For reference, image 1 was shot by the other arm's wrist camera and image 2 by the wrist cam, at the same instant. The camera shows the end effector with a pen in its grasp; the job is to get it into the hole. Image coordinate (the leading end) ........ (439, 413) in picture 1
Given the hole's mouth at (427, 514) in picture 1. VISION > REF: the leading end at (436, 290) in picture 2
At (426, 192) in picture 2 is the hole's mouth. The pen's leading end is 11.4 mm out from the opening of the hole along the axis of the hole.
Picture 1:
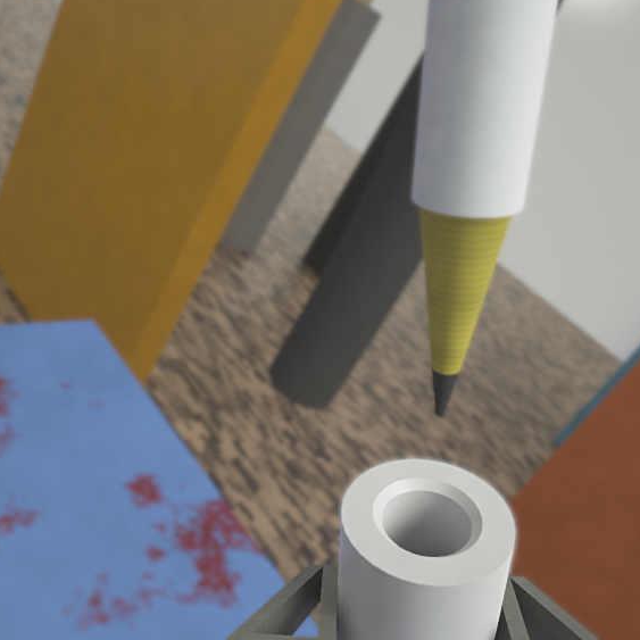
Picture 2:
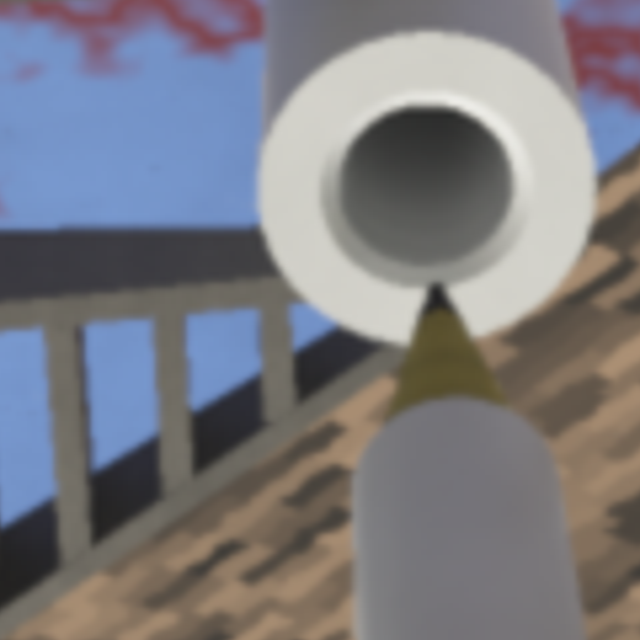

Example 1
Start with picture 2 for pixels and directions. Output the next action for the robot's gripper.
It's lined up and straight, so push it straight in.
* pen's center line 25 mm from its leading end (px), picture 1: (477, 110)
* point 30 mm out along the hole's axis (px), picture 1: (466, 202)
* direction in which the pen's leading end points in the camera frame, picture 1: [-0.03, 0.90, 0.44]
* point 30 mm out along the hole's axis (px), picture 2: (455, 489)
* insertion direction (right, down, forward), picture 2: [0.02, -0.40, 0.92]
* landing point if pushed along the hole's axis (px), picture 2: (426, 192)
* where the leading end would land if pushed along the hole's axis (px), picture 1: (427, 514)
